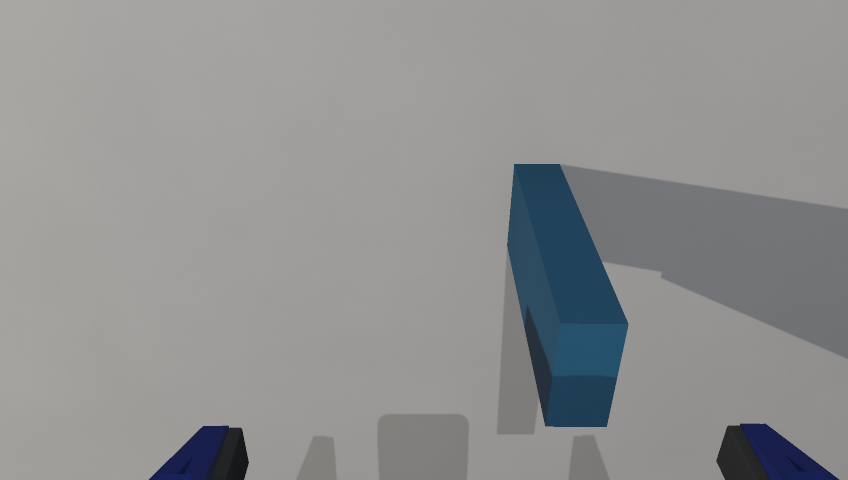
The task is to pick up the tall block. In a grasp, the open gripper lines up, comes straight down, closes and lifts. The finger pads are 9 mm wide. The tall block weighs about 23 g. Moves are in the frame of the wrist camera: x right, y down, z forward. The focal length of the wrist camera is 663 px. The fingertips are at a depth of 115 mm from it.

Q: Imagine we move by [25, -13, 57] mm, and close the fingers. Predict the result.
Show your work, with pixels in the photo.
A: Open fingertips: [400, 324] and [717, 323]
Their height above the table: 35 mm
Way in: clear.
The fingers overlap it by 38 mm from their tips.
Width at the pads: 12 mm
Once gripped, the pads press on it head-on.
Weight: about 23 g
Center of mass: [553, 275], 13 mm horizontally from the middle of where it's gripped
The pads can hold that.
Answer: It's held firmly, and lifts cleanly.
